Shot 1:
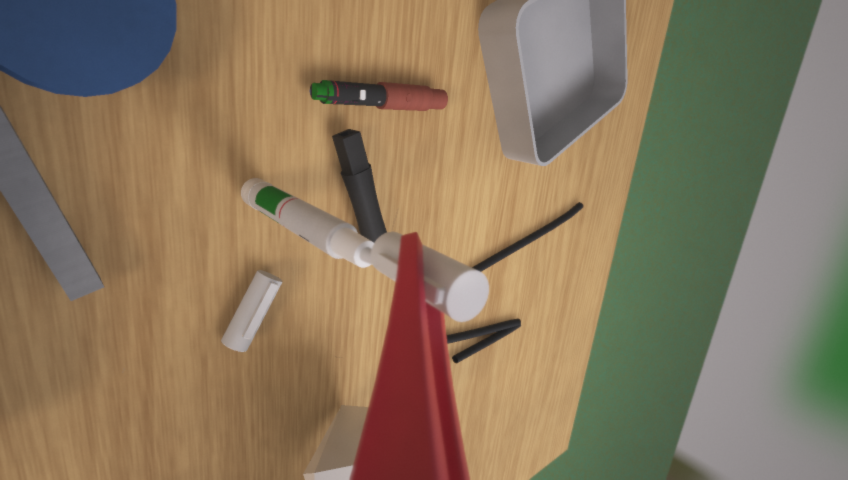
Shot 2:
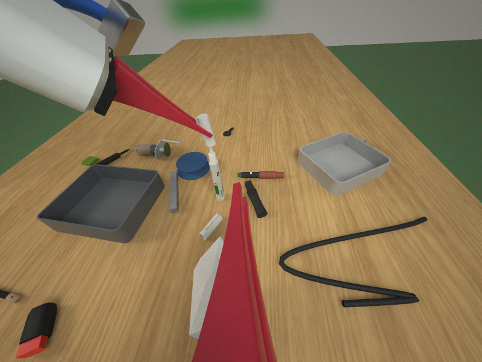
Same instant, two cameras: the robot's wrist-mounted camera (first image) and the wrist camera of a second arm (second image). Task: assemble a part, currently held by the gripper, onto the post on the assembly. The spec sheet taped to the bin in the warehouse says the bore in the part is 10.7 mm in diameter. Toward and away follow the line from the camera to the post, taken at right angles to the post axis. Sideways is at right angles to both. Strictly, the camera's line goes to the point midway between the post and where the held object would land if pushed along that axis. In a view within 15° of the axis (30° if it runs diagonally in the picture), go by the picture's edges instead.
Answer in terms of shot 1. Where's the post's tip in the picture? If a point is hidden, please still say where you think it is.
(383, 263)
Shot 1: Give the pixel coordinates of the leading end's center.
(389, 252)
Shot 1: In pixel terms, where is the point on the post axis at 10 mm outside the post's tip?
(402, 275)
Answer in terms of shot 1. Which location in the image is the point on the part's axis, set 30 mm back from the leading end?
(448, 285)
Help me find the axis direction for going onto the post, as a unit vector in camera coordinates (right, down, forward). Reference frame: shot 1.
[-0.65, -0.29, 0.70]
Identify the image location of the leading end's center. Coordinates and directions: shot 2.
(211, 144)
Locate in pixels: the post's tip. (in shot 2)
(210, 147)
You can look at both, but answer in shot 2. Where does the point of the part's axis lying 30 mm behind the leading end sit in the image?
(204, 122)
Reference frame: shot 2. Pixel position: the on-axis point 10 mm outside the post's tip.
(209, 141)
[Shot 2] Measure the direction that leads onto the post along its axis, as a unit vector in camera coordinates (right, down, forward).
[0.05, 0.69, 0.72]
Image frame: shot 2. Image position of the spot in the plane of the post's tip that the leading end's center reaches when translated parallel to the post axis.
(211, 145)
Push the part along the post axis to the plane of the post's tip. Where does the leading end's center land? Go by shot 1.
(384, 249)
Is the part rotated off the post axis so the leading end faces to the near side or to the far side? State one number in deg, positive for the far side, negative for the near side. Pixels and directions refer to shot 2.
-5
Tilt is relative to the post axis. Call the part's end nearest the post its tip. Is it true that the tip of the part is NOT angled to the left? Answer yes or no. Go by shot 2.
yes
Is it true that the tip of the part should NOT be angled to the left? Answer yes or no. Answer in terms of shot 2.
no
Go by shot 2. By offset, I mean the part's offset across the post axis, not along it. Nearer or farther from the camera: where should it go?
nearer
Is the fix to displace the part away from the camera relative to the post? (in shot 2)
No
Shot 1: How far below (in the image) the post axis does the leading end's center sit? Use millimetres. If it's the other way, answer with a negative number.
-4.1
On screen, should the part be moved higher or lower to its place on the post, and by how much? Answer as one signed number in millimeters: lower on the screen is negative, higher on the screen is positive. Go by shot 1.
-4.1 mm
